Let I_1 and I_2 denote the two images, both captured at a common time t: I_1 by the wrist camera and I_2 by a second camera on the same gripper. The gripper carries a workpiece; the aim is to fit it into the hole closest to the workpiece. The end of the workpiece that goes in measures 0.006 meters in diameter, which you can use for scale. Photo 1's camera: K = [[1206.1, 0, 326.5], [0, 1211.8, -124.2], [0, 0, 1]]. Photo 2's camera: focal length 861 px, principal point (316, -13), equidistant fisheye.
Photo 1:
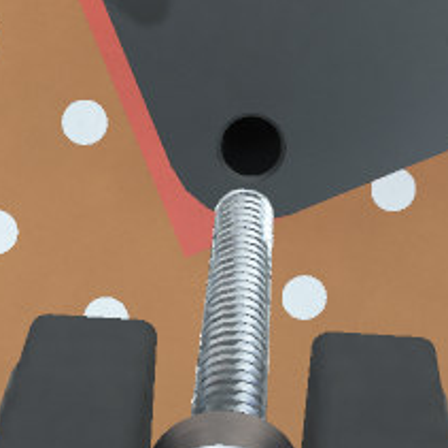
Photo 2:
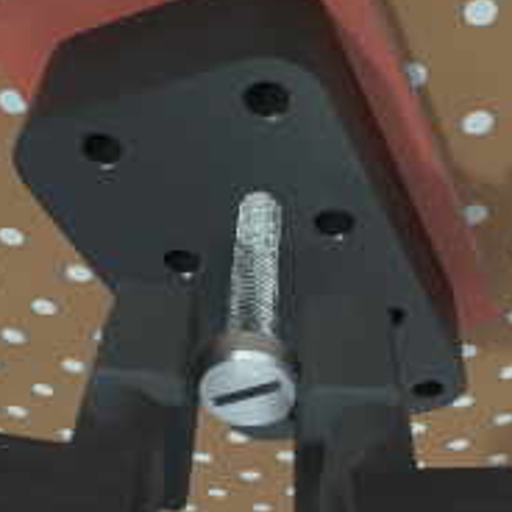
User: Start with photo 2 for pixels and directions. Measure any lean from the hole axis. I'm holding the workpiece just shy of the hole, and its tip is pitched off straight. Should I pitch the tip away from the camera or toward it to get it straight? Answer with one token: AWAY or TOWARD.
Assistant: TOWARD
